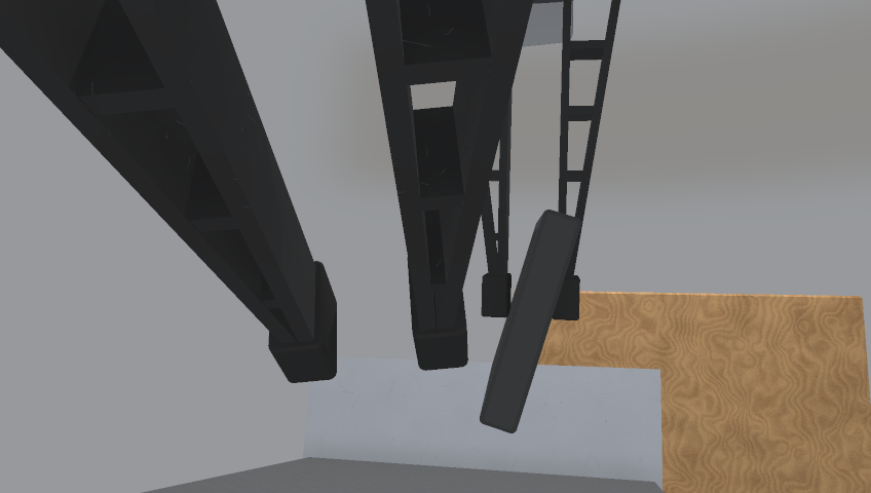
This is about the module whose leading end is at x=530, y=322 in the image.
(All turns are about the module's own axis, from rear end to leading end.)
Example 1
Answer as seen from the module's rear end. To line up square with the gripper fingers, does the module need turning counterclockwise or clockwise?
clockwise
